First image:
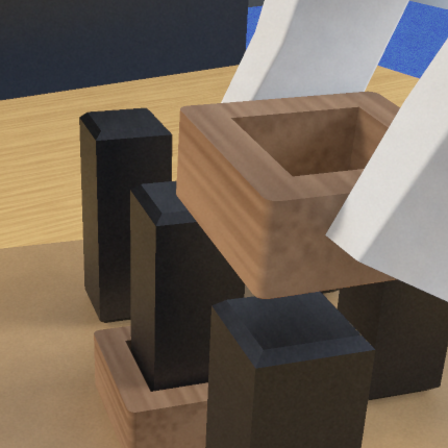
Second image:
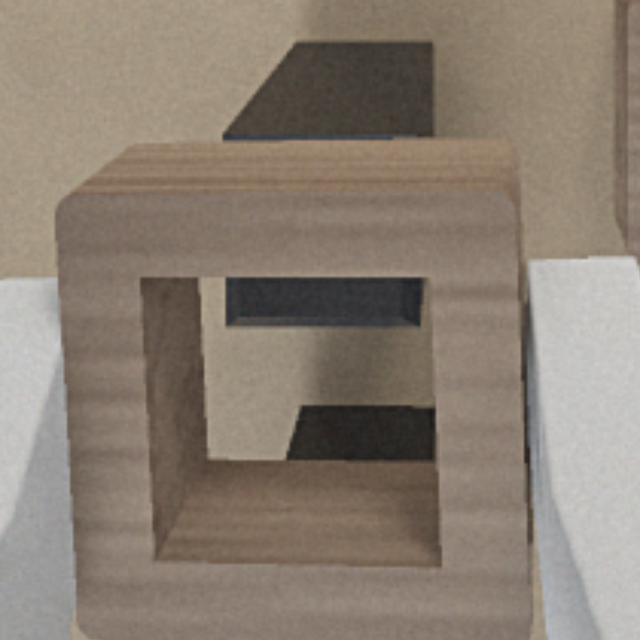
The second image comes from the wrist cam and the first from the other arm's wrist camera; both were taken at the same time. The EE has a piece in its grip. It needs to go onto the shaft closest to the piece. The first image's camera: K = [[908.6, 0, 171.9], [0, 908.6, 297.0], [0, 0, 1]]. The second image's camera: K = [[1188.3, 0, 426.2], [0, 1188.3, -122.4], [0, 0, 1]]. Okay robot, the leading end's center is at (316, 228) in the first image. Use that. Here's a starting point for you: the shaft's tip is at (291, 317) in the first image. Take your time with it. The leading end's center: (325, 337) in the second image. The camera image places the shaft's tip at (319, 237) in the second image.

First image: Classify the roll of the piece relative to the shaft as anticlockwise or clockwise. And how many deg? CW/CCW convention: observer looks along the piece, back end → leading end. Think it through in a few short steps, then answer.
Across its leading end, its midline runs from (210, 241) to (414, 215)
Matched to the shaft, that would run from (209, 239) to (416, 217)
So it's rolled about 2° anticlockwise
Answer: 2° anticlockwise
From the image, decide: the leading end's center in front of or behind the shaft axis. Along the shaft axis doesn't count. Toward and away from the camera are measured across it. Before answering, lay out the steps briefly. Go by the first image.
The first image: leading end at (316, 228), shaft at (291, 317)
The second image: leading end at (325, 337), shaft at (319, 237)
Let g be the gap along the axis, d the offset away from the first image's camera, and s the offset to the right in the first image
s ≈ 2.8 mm
In the first image it looks 15.4 mm out along the axis: 0.87 g + 0.49 d = 15.4
In the second image it looks 3.8 mm across the axis (right is positive): 0.99 d - 0.11 s = 3.8
Solving: g = 15.4 mm, d = 4.1 mm
Answer: behind
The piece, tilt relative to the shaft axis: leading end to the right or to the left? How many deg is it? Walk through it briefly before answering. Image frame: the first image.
Leading end at (316, 228)
10 mm back along its center line: (323, 173)
If it were straight, that would be at (322, 172)
The difference has a component of 2.0 px to the right
At about 6.19 px/mm, that's 2.0 / 6.19 = 0.3 mm
Its back end leans asin(0.3 / 10) = 2° that way, so its leading end points to the left
Answer: 2° left
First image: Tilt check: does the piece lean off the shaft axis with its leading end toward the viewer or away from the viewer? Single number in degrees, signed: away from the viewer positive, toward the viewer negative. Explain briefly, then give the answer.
Leading end at (316, 228)
10 mm back along its center line: (323, 173)
If it were straight, that would be at (322, 172)
The difference has a component of 1.2 px toward the viewer
At about 2.14 px/mm, that's 1.2 / 2.14 = 0.6 mm
Its back end leans asin(0.6 / 10) = 3° that way, so its leading end points away from the viewer
Answer: 3
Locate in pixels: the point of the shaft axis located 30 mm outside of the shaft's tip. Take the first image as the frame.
(306, 151)
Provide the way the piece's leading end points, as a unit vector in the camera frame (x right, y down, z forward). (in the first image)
[-0.04, 0.85, 0.53]
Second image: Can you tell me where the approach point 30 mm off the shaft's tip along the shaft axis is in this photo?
(274, 361)
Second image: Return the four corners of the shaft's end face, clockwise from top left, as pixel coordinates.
(237, 156), (399, 156), (401, 317), (239, 316)
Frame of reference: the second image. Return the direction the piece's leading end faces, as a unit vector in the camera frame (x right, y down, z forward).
[0.10, -0.05, 0.99]
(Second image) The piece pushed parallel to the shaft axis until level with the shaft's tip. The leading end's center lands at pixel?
(342, 276)
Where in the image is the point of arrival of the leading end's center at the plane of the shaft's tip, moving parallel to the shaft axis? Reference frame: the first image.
(308, 307)
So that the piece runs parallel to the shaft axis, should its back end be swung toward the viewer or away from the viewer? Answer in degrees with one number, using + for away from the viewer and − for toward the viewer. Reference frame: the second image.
-1
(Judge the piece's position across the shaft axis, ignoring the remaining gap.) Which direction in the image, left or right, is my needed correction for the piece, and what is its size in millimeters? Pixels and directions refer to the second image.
Left, 3.7 mm
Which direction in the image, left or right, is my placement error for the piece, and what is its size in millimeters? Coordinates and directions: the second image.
Right, 3.7 mm
